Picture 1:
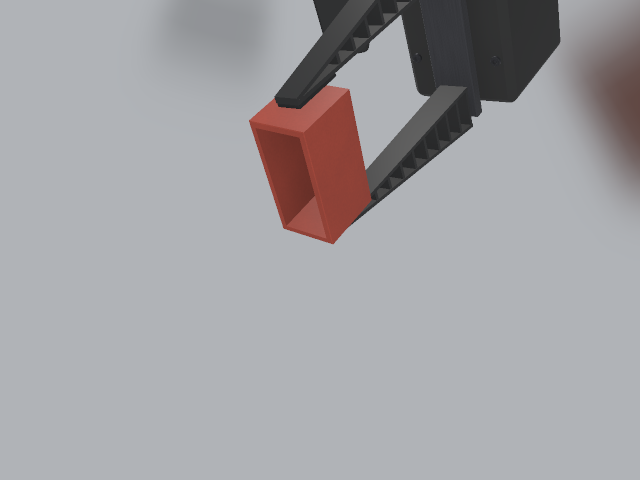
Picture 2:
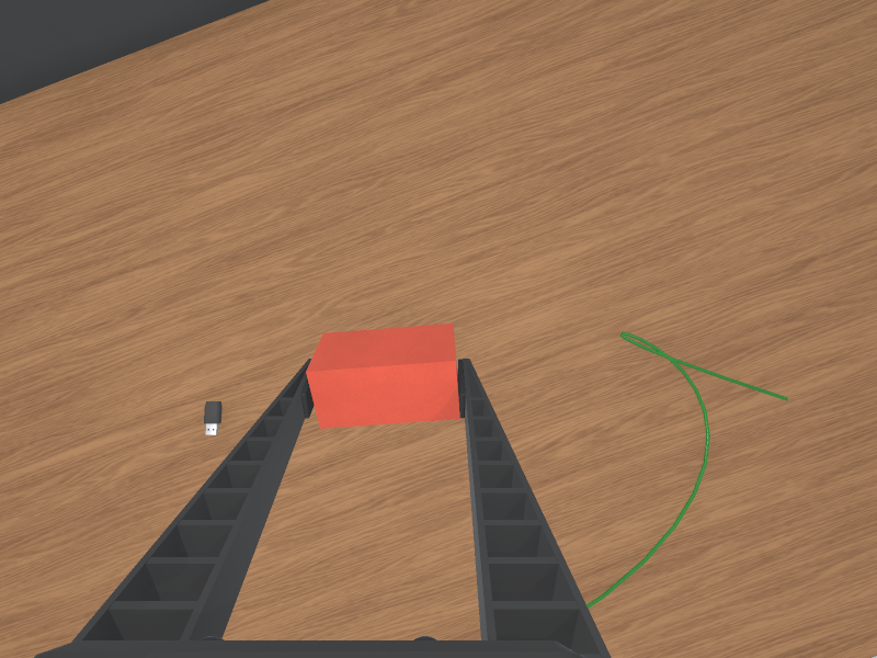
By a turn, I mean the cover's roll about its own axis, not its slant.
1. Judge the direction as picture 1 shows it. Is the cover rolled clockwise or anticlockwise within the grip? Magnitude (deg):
Clockwise, 4.9°
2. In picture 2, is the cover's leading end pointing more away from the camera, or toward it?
Away
